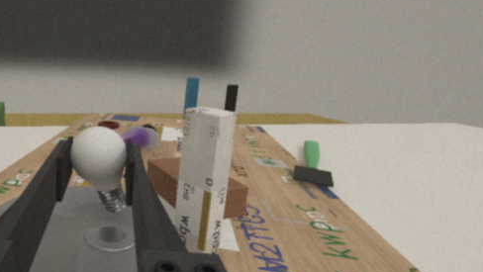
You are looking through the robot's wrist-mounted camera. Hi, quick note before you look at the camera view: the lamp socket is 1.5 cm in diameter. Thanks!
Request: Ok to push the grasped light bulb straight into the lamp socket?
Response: No. Swing the grasped light bulb's back end 18 degrees right and 7 degrees farther from the camera, pivoting on its leading end. Shift the grasped light bulb 1.3 mm left and 12.1 mm closer to the camera. Then slide it straight in.

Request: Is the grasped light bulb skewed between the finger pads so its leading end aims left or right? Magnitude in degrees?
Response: right, 18 degrees

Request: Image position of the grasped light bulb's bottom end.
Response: (115, 205)

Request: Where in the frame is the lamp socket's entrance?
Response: (111, 234)

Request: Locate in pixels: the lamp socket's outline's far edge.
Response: (111, 226)

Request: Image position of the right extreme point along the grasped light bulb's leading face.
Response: (127, 203)

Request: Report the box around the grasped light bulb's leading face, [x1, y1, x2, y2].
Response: [103, 198, 127, 213]

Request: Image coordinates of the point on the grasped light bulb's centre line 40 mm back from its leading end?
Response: (93, 140)

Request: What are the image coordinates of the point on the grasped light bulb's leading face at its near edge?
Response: (115, 212)

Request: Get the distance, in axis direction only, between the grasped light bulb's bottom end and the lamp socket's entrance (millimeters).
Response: 10.1 mm

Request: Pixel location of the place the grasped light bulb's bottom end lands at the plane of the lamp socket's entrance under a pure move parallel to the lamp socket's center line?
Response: (114, 222)

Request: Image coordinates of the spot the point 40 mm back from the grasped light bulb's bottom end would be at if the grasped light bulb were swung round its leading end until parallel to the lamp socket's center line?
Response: (118, 134)
